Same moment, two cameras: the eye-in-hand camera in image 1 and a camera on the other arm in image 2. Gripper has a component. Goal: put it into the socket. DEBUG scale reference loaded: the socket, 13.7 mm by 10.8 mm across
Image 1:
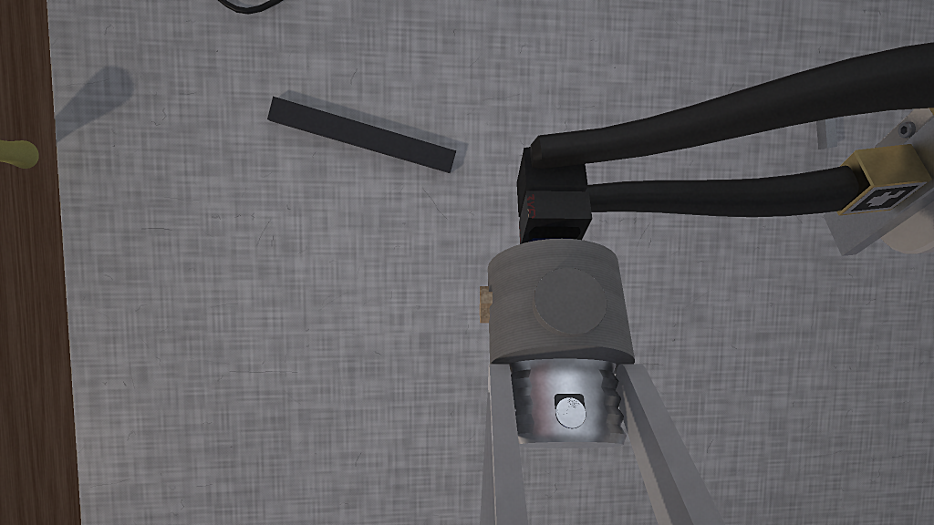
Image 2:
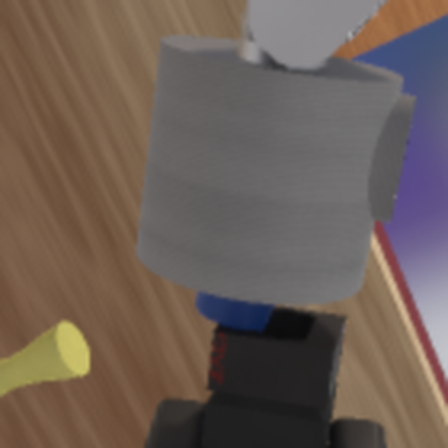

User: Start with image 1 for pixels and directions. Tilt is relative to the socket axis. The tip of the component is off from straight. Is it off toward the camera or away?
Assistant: away

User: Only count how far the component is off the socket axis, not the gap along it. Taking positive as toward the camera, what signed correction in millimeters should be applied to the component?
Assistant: +5 mm

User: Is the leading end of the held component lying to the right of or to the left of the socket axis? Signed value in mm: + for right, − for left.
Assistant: -1

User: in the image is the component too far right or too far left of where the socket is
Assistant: too far left

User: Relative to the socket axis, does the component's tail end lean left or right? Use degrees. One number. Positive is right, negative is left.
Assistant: 1

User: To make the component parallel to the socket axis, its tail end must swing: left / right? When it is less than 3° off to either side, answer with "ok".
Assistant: ok
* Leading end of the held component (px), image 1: (549, 245)
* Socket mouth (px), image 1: (554, 234)
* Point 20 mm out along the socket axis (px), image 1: (560, 304)
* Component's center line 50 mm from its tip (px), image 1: (567, 434)
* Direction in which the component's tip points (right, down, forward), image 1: [0.00, -0.88, 0.48]
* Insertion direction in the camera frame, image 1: [0.00, -0.90, 0.43]
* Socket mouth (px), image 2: (282, 323)
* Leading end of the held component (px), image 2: (242, 314)
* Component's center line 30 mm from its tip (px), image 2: (277, 90)
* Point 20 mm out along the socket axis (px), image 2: (300, 176)
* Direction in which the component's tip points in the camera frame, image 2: [-0.15, 0.91, 0.38]
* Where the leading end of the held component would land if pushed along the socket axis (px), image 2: (242, 316)
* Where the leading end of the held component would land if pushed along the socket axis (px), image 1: (549, 244)
